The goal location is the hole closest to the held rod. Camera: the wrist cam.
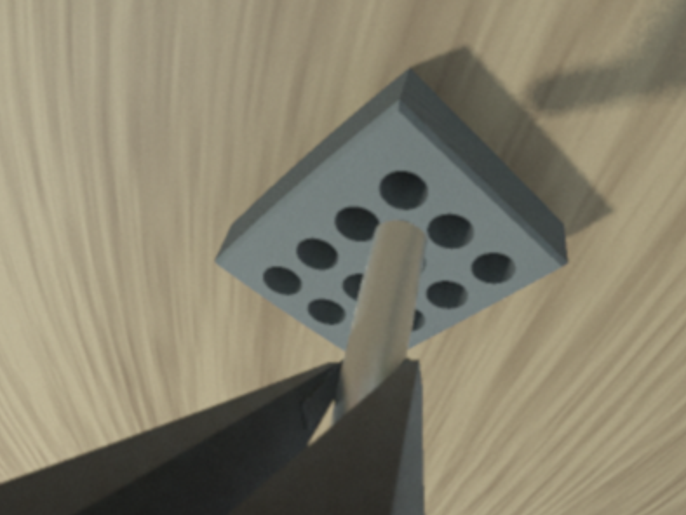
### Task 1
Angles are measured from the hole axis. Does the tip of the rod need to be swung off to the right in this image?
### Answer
No.
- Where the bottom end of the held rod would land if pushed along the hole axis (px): (412, 179)
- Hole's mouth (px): (403, 190)
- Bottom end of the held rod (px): (402, 232)
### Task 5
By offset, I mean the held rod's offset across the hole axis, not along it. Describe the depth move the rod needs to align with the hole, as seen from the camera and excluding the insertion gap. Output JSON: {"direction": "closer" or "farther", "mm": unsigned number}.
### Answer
{"direction": "farther", "mm": 4.1}
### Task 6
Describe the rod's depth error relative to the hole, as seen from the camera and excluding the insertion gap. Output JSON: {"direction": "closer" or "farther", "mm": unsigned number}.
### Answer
{"direction": "closer", "mm": 4.1}
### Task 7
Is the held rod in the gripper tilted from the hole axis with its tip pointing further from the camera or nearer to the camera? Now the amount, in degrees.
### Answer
Nearer, 8 degrees
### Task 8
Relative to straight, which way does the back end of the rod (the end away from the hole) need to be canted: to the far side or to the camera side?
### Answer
Camera side
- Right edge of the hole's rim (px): (428, 195)
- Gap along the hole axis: 19.1 mm
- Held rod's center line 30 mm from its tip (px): (376, 354)
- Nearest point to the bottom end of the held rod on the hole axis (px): (392, 244)
